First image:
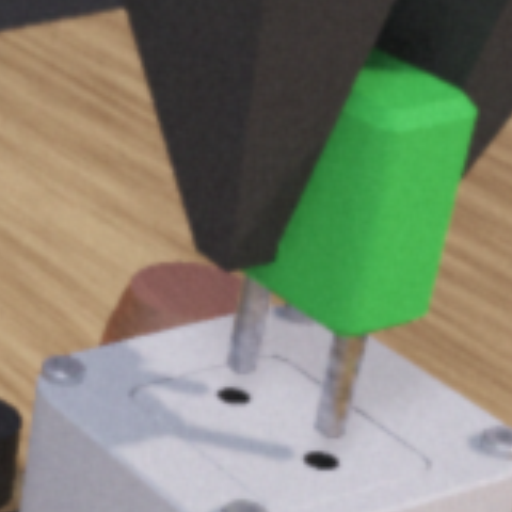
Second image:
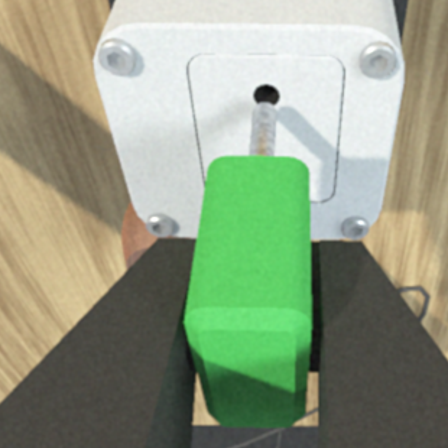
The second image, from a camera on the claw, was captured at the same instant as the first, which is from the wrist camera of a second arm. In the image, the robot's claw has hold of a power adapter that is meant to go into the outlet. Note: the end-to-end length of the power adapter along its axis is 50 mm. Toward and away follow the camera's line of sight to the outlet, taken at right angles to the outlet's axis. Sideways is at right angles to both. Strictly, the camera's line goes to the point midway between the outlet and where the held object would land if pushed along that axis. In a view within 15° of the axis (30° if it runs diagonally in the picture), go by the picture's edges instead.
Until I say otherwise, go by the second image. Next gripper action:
It's lined up and straight, so slide it straight in.
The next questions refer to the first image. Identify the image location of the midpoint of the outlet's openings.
(276, 427)
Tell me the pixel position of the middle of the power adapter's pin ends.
(283, 399)
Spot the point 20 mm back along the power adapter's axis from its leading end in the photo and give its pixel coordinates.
(309, 273)
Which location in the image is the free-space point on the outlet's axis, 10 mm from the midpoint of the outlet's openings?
(289, 367)
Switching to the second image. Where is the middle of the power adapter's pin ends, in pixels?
(266, 152)
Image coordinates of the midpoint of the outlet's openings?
(268, 137)
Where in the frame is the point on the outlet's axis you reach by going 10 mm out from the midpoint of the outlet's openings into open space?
(265, 171)
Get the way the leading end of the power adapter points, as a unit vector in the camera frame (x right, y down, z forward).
[0.02, -0.80, 0.60]
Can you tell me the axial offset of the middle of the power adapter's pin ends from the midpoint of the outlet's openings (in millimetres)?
4.8 mm
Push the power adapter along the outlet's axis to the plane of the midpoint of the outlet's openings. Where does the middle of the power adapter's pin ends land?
(267, 137)
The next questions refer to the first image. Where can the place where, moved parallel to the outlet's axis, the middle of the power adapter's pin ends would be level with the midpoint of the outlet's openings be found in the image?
(277, 428)
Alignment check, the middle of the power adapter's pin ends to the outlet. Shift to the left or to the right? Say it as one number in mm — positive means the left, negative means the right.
0.2
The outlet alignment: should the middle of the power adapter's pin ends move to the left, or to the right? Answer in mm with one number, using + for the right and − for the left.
-0.2
